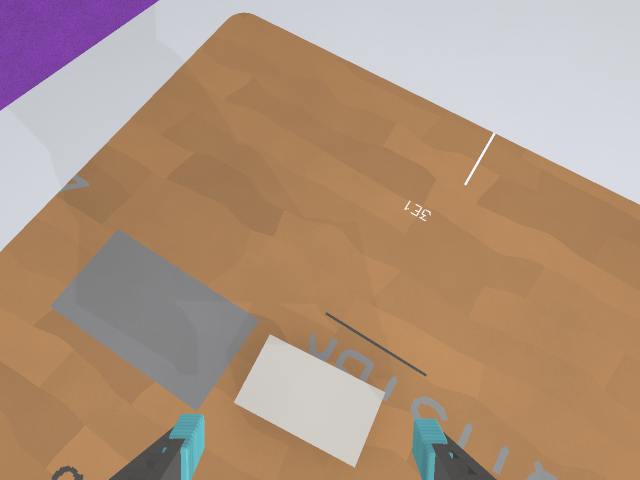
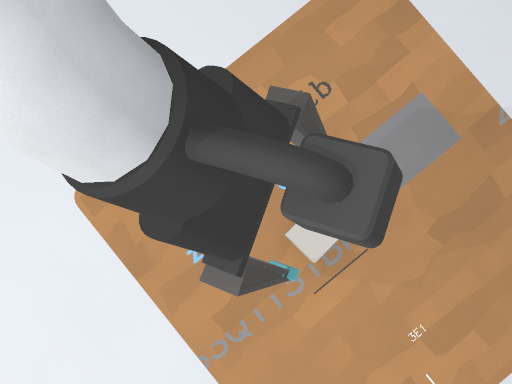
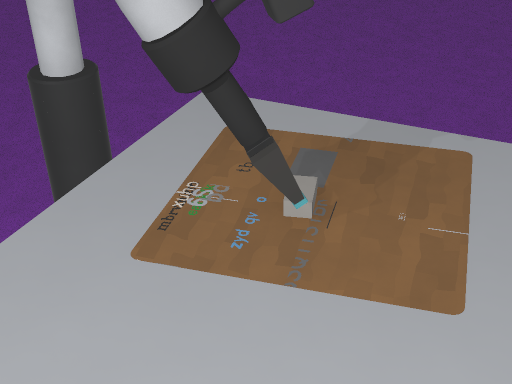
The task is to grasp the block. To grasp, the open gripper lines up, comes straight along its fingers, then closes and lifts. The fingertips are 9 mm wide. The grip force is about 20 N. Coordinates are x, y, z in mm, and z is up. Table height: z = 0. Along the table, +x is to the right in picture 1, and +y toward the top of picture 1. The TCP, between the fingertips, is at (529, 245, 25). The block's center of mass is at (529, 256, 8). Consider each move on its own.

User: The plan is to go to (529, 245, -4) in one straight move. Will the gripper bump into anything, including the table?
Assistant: Yes

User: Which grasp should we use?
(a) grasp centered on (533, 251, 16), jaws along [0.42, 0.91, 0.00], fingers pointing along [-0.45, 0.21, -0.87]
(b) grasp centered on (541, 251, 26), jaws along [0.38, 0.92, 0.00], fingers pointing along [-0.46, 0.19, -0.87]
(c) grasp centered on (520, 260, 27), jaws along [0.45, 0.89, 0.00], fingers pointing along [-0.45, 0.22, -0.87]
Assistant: (a)

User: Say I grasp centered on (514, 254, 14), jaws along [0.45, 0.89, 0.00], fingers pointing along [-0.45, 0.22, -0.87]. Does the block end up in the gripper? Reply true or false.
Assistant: true

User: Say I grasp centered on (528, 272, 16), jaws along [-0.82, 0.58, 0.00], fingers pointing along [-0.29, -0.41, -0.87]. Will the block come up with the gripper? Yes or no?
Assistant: No

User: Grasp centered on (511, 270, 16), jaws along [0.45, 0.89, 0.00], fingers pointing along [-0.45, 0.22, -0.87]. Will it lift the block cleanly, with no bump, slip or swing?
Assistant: Yes.

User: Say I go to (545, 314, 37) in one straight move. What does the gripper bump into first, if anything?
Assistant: Nothing

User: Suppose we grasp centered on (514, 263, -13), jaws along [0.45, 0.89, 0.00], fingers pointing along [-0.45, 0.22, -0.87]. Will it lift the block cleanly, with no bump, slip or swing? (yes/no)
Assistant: no

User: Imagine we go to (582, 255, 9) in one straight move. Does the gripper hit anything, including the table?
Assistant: Yes
